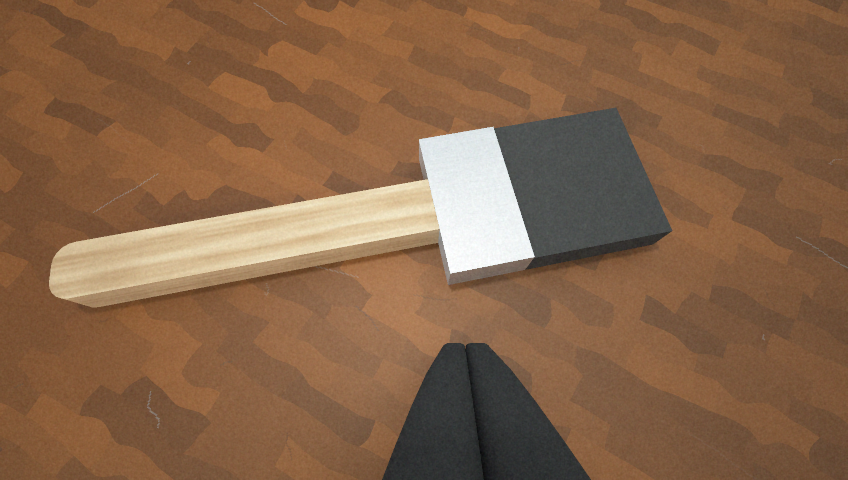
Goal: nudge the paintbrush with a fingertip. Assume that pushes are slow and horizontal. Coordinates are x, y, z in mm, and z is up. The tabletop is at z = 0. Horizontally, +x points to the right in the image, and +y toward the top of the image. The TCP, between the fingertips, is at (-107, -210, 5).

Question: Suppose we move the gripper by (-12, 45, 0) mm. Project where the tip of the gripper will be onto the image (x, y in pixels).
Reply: (423, 213)

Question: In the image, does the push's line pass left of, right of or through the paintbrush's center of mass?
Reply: Through it

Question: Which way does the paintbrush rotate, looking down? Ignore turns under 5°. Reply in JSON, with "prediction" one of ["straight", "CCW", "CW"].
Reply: {"prediction": "straight"}
